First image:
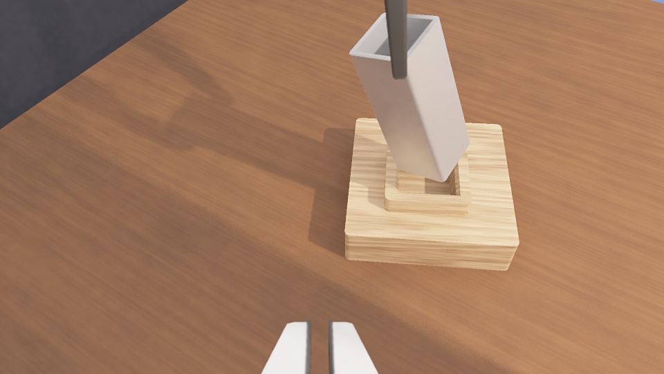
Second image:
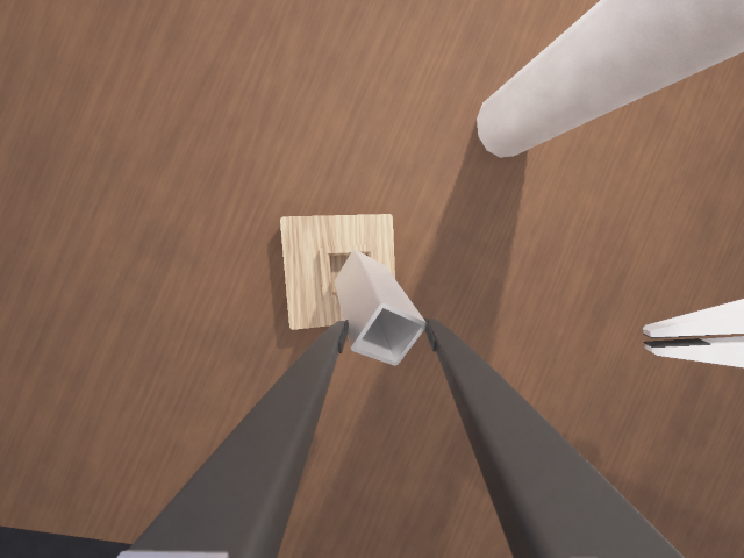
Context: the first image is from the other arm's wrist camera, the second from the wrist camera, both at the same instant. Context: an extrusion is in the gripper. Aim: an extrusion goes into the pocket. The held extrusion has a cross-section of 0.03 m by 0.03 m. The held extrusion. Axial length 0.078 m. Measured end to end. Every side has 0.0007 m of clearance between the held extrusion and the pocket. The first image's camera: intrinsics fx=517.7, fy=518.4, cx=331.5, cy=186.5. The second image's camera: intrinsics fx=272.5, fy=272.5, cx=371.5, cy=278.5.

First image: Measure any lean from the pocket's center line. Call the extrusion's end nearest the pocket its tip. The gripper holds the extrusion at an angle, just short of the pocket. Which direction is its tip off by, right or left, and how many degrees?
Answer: Right, 19 degrees
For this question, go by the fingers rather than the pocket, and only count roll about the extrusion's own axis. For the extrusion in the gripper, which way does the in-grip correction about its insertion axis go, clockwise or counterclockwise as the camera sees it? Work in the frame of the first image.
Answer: counterclockwise
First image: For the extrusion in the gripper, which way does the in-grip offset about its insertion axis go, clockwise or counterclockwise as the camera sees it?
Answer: clockwise
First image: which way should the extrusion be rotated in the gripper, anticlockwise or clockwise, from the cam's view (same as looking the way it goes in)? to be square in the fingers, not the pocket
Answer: anticlockwise
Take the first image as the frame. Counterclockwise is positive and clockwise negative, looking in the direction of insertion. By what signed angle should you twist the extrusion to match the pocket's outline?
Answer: +31°
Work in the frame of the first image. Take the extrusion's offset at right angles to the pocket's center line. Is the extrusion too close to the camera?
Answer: Yes.
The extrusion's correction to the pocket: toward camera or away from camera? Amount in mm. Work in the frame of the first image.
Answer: Away from camera, 5 mm.
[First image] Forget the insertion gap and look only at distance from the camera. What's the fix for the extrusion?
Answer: Move it away from the camera.
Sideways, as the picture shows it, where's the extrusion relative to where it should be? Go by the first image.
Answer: Too far right
